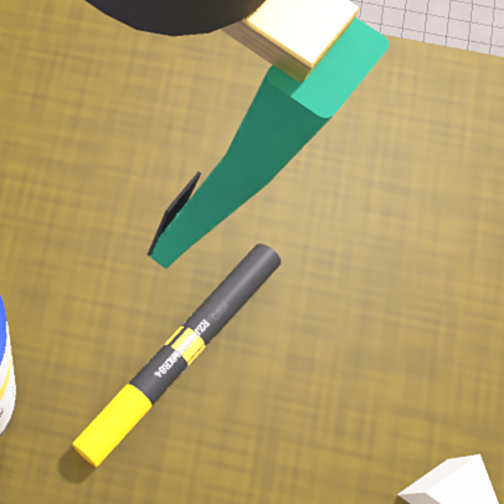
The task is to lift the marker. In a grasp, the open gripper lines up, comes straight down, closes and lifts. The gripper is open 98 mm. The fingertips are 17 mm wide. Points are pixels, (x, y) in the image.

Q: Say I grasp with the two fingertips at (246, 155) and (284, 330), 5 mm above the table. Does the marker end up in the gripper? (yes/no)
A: no
